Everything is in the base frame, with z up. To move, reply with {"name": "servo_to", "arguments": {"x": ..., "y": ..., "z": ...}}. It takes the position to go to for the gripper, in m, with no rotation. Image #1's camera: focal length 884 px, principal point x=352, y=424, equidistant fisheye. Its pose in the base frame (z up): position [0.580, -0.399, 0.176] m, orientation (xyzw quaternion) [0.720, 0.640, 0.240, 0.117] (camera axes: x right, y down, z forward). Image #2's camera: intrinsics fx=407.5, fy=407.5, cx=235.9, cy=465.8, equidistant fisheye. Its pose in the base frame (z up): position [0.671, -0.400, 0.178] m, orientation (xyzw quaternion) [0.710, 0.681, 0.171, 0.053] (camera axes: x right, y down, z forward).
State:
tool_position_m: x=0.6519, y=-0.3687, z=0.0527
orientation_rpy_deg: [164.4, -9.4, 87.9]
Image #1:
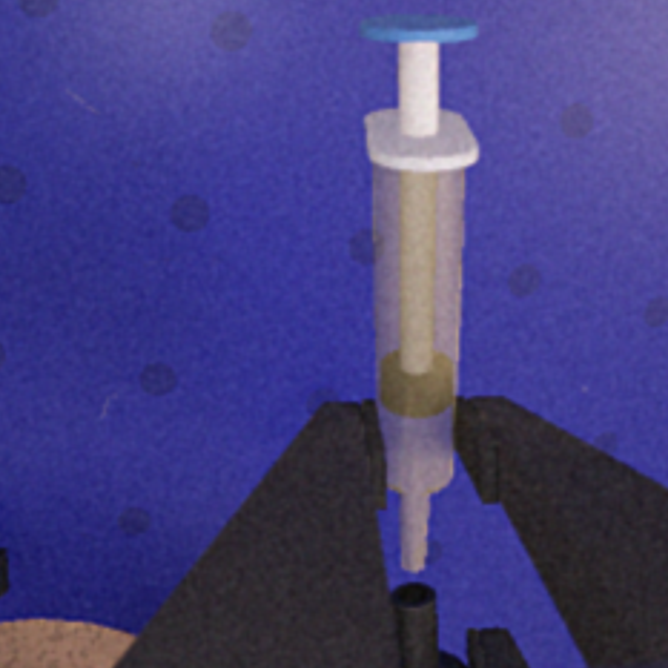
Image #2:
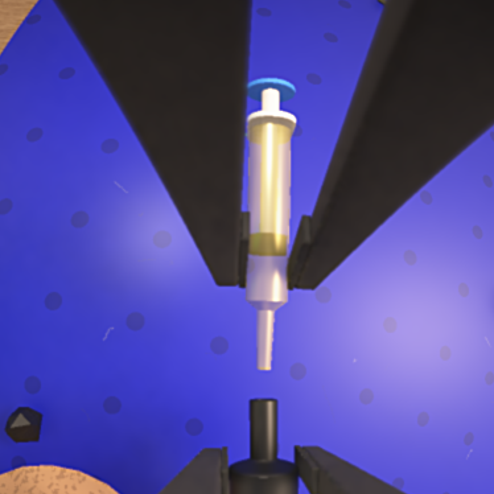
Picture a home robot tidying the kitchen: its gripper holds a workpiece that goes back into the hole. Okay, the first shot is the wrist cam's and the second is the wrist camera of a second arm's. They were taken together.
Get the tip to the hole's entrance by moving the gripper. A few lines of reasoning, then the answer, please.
Now at x=0.6519, y=-0.3687, z=0.0527
Move by x=0.0102, y=0.0006, z=-0.0030
x: 0.6519 + 0.0102 = 0.6621
y: -0.3687 + 0.0006 = -0.3681
z: 0.0527 - 0.0030 = 0.0497
Answer: {"name": "servo_to", "arguments": {"x": 0.6621, "y": -0.3681, "z": 0.0497}}
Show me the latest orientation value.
[164.4, -9.4, 87.9]
